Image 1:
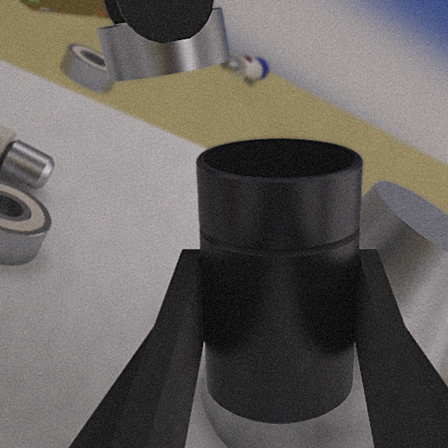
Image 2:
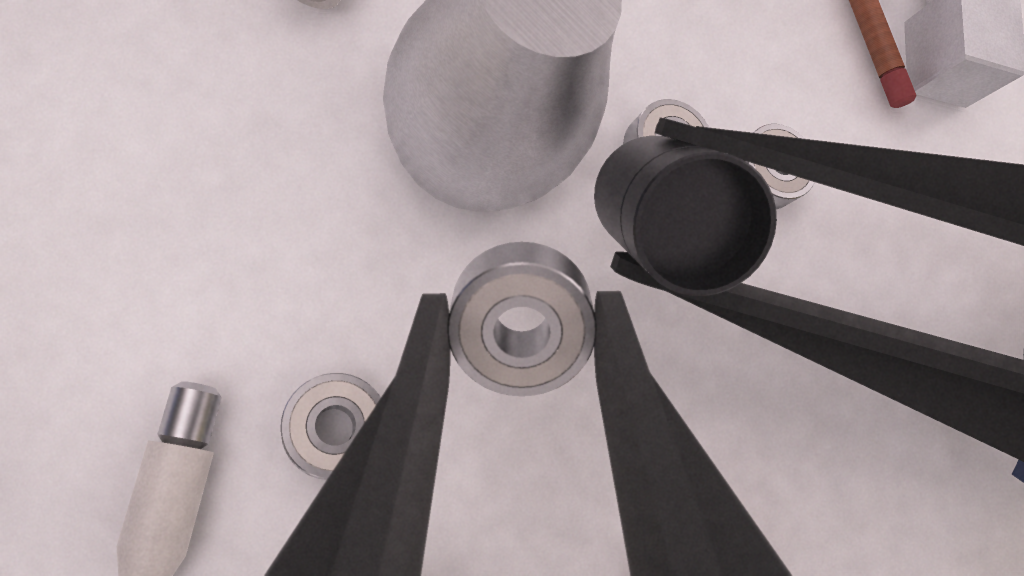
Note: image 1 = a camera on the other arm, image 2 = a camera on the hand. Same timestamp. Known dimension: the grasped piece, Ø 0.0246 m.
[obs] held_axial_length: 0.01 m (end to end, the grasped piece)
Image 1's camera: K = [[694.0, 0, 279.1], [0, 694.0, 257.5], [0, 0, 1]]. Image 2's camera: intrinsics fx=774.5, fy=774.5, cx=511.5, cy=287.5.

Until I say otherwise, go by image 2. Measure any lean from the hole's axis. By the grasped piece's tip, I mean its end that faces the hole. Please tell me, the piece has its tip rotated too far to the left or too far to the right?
Too far to the right.

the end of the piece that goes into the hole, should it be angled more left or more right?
left

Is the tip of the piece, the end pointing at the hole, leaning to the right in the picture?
Yes

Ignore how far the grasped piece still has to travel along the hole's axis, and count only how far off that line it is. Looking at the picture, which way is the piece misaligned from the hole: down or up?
Down

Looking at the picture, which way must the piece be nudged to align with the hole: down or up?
Up

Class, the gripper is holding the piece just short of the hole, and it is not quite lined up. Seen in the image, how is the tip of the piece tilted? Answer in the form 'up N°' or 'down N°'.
up 8°

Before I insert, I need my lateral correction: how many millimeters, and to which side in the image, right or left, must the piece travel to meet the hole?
35.4 mm, right

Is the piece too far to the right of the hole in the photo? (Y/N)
N

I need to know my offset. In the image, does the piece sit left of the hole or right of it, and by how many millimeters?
Left of it, 35.4 mm
